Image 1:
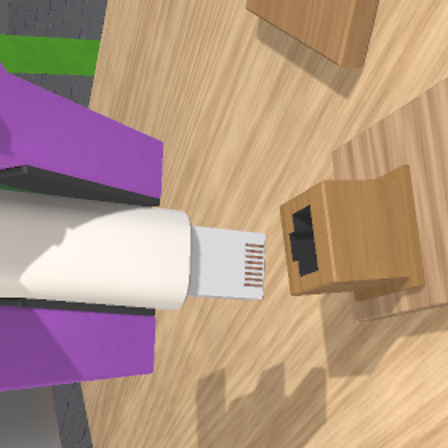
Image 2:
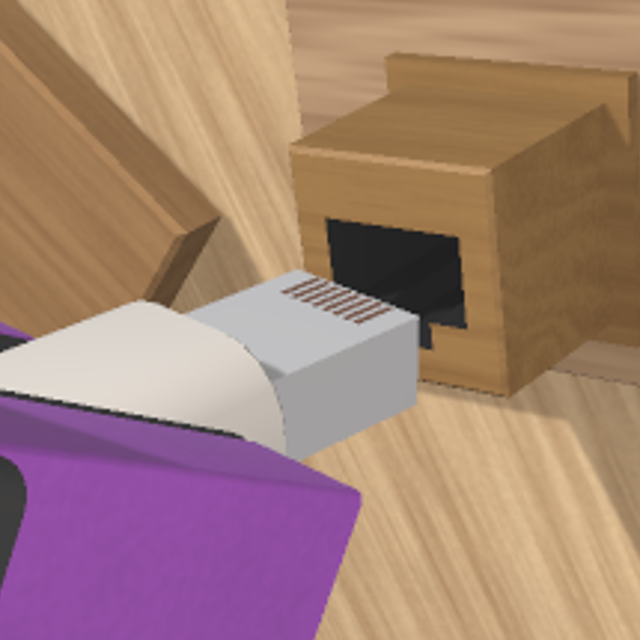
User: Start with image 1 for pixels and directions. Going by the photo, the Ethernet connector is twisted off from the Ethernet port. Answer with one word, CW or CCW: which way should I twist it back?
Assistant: CCW
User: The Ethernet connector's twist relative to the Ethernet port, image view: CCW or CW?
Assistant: CW
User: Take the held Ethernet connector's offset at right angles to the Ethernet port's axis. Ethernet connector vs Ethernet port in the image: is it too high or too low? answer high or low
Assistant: low
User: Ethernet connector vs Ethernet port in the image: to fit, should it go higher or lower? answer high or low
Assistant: high
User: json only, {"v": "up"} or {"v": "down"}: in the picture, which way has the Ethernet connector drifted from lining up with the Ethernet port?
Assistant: {"v": "down"}
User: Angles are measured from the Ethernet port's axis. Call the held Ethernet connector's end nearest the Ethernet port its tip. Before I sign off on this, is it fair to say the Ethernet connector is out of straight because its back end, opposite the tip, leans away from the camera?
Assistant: No
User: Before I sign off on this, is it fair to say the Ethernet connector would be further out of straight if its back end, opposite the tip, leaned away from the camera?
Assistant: No
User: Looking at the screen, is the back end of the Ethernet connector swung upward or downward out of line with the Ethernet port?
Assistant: upward
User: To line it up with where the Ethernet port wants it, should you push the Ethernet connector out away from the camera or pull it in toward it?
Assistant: Push out
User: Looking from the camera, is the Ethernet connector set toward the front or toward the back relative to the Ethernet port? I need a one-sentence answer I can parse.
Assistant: It is set toward the front.
